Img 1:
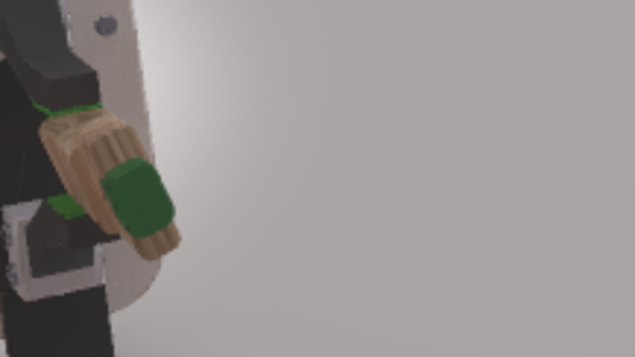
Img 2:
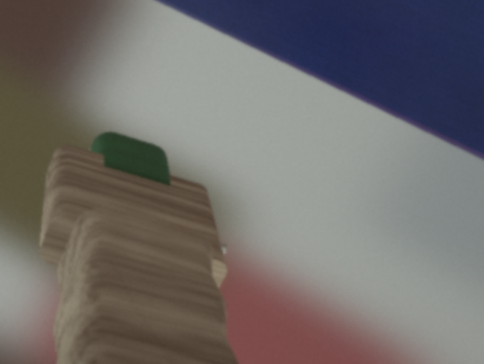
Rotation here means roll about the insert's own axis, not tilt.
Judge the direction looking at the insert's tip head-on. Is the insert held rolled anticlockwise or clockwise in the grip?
Anticlockwise
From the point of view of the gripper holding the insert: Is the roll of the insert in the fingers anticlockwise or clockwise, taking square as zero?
Clockwise
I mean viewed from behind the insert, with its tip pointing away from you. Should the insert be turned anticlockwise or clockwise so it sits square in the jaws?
Anticlockwise
